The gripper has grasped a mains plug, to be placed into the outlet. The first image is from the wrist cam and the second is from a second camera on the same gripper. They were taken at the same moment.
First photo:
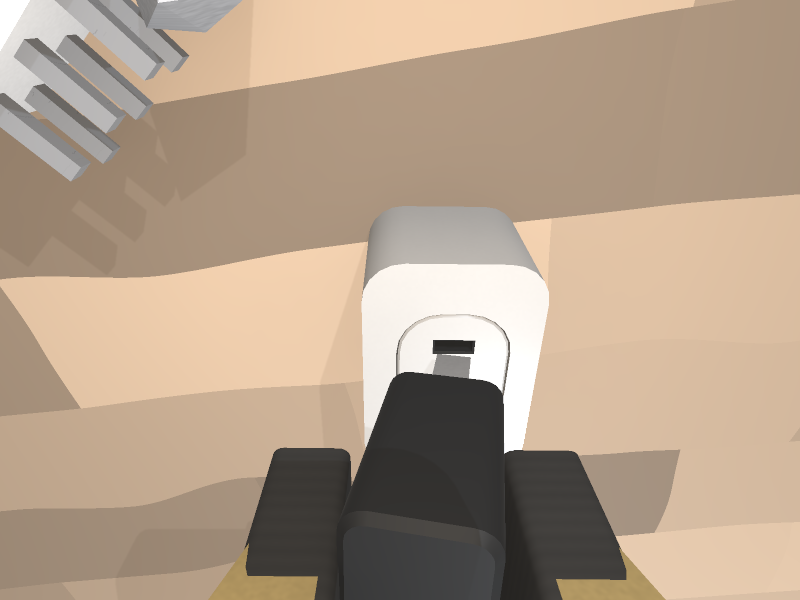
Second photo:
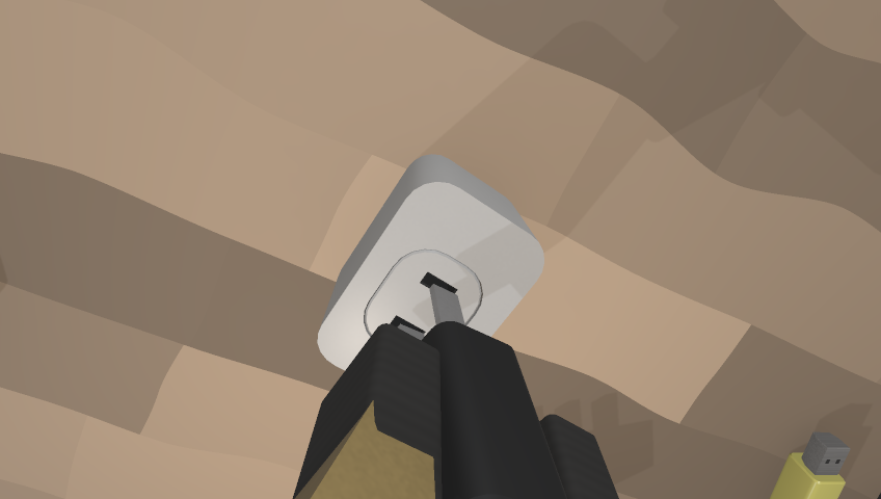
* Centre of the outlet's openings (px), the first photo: [451, 373]
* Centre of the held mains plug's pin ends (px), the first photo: [451, 387]
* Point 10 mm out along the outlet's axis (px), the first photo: [456, 407]
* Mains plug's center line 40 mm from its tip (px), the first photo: [424, 554]
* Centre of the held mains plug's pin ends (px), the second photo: [426, 310]
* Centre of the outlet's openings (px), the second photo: [422, 307]
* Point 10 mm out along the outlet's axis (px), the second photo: [423, 332]
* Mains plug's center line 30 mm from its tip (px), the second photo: [446, 433]
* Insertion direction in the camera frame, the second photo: [-0.04, -0.37, 0.93]
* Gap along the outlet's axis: 3 mm
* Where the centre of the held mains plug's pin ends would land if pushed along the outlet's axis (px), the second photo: [426, 304]
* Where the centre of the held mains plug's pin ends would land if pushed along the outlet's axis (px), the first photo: [450, 378]
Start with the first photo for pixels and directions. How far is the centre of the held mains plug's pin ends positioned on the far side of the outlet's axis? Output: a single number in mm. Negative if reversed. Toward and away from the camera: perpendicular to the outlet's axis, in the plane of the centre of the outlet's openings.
1
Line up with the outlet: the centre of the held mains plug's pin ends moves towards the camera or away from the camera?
Towards
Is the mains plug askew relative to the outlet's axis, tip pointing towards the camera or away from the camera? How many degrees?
Away, 9 degrees
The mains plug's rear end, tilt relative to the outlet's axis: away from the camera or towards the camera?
Towards
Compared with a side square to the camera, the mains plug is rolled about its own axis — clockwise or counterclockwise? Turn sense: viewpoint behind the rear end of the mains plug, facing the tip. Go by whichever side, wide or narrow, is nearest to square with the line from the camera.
Counterclockwise
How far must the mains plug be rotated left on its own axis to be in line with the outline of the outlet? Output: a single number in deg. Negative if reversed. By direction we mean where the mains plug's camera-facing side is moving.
0
